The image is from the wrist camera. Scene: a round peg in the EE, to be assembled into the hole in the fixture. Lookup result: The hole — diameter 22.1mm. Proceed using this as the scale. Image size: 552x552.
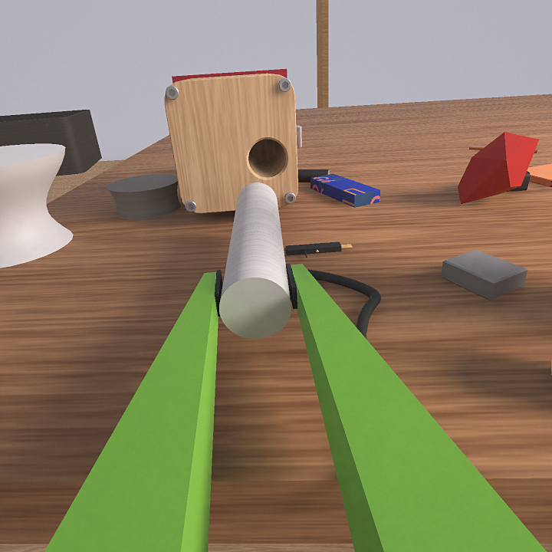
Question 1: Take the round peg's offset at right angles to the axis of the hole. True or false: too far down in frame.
True
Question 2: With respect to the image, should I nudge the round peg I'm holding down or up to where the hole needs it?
up
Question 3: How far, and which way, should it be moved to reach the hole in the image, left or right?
7 mm right
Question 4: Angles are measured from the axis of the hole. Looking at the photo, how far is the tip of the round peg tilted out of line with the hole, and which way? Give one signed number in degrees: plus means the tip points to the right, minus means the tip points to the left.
3°
